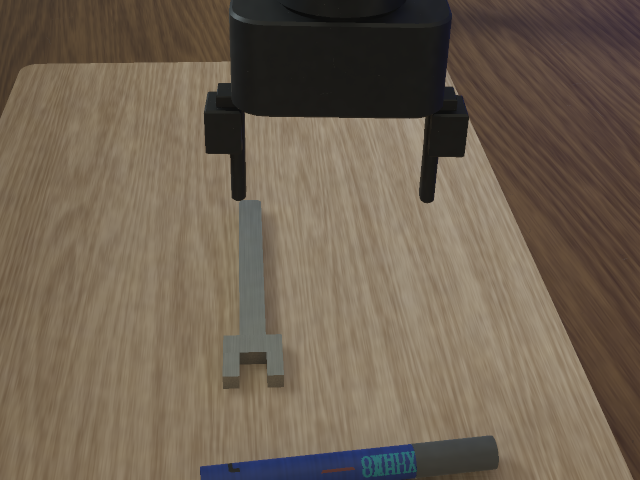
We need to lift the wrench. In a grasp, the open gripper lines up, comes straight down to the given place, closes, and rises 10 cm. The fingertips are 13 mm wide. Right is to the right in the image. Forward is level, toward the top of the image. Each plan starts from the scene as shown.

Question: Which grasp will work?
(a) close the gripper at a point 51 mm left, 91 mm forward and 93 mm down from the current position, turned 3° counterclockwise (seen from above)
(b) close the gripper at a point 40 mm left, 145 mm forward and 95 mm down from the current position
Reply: (a)

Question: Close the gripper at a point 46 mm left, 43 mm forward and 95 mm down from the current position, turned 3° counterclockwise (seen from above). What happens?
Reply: It's held firmly, and lifts cleanly.

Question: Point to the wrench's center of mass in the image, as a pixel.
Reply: (251, 291)

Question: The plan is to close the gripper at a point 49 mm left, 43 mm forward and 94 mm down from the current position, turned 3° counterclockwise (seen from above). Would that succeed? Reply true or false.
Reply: true

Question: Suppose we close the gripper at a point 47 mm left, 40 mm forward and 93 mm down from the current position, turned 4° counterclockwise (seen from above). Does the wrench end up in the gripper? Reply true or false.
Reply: true
